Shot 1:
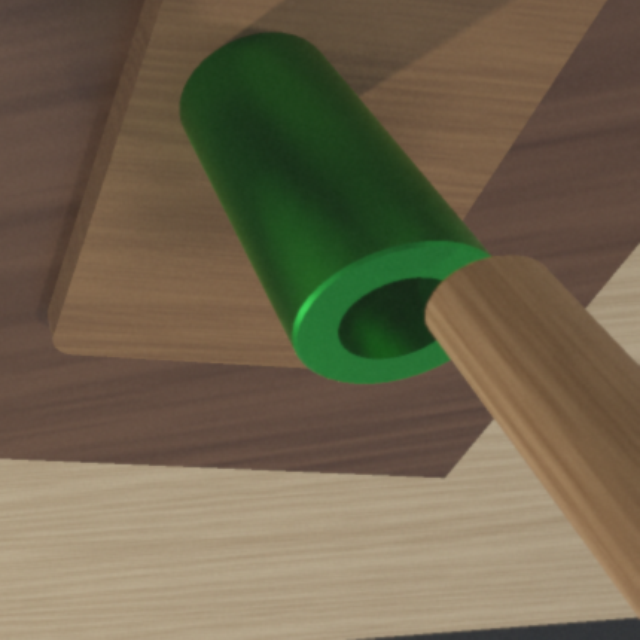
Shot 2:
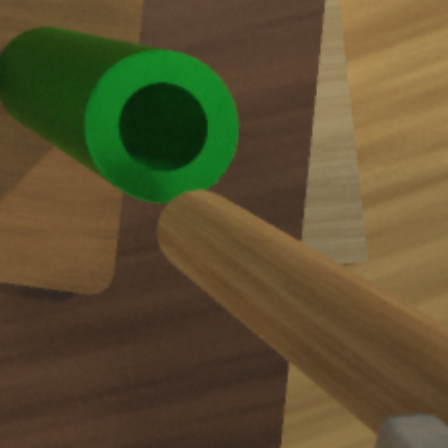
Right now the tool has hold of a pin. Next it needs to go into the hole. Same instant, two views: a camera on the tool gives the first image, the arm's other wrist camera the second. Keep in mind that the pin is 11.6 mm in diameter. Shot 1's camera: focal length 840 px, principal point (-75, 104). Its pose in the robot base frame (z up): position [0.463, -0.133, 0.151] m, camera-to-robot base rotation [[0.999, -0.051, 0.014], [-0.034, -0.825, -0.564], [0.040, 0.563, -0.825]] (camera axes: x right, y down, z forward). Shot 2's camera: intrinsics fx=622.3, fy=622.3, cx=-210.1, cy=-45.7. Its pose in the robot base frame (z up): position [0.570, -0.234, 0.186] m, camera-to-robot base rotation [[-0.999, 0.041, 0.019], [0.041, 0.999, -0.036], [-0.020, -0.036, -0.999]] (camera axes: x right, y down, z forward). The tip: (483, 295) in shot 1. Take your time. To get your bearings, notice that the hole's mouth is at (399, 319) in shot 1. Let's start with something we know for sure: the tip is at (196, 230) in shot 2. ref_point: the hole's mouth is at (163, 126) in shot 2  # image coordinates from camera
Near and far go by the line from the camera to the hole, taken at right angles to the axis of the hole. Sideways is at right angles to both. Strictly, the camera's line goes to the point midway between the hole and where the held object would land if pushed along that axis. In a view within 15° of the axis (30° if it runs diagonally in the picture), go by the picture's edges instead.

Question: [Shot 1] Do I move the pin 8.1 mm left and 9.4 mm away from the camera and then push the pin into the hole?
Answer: Yes. It's already straight, so go ahead.
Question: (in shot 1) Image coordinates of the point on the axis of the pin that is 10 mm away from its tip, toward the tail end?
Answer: (553, 379)
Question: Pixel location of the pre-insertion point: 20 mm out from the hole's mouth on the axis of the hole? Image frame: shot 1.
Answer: (507, 486)
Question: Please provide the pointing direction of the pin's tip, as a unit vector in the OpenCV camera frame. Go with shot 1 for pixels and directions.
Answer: [-0.05, -0.54, 0.84]
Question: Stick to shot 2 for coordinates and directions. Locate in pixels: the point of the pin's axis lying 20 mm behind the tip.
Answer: (312, 311)
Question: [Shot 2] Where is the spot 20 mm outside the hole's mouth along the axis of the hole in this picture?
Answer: (258, 166)
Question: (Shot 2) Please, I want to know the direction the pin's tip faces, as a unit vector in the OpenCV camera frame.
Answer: [0.03, 0.01, 1.00]
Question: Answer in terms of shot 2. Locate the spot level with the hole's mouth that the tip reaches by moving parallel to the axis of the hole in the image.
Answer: (164, 209)
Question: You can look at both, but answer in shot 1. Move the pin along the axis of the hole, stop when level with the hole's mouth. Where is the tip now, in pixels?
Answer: (438, 238)
